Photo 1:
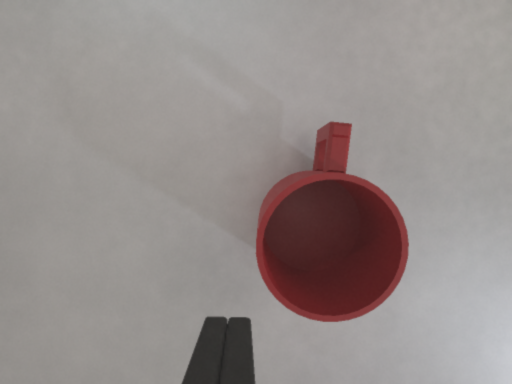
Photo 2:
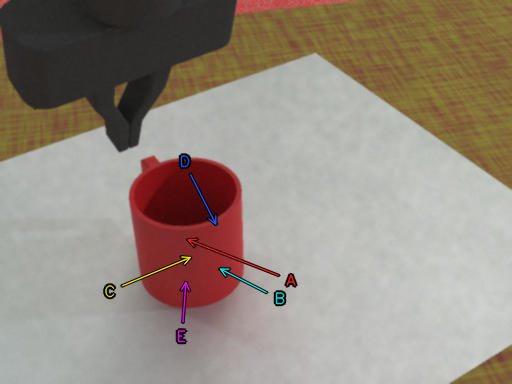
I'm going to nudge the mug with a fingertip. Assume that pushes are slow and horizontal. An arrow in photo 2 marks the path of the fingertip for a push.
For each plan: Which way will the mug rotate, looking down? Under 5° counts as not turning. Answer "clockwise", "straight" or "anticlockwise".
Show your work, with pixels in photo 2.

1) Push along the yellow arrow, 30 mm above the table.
Center of mass: (186, 233)
Path: (122, 285) to (190, 257)
Looking along the push, its line passes 22 mm right of the center of mass.
Pushing on the right turns it counterclockwise.
Answer: anticlockwise
